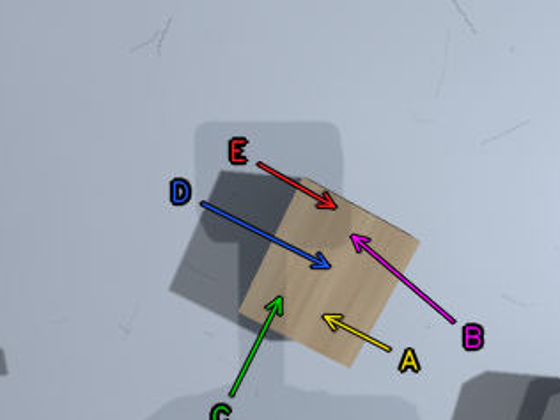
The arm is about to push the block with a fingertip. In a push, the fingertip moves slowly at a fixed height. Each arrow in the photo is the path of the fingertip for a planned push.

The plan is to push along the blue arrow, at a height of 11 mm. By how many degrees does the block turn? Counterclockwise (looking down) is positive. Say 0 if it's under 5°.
0
